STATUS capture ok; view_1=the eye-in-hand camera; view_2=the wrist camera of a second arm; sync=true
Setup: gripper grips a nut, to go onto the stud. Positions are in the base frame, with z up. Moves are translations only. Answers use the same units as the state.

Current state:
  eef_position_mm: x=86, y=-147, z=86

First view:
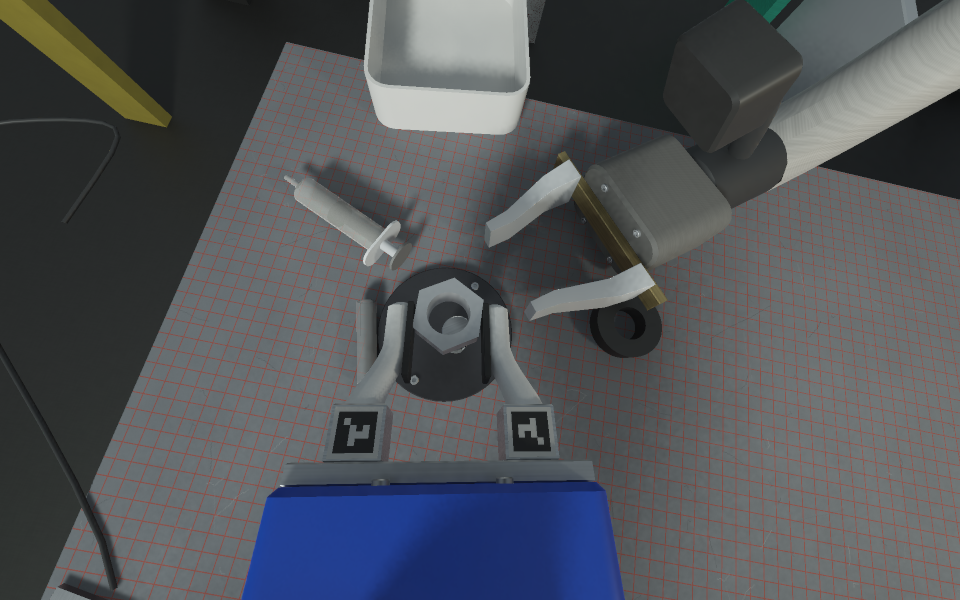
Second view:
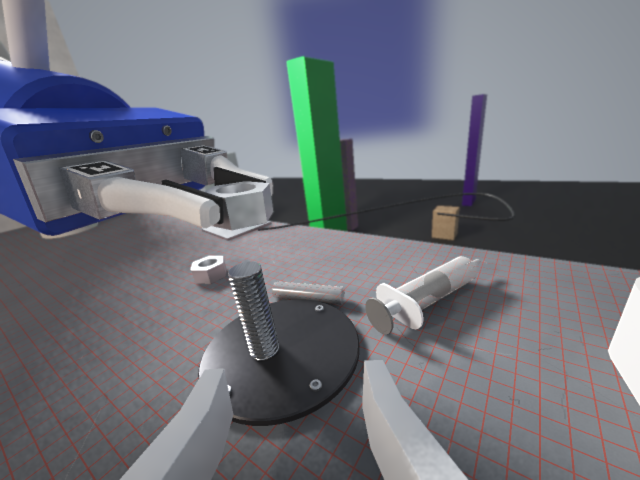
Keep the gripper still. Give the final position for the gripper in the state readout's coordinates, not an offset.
x=86, y=-147, z=86
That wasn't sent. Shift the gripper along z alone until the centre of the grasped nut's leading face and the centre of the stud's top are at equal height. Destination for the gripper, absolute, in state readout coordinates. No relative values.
x=86, y=-147, z=63
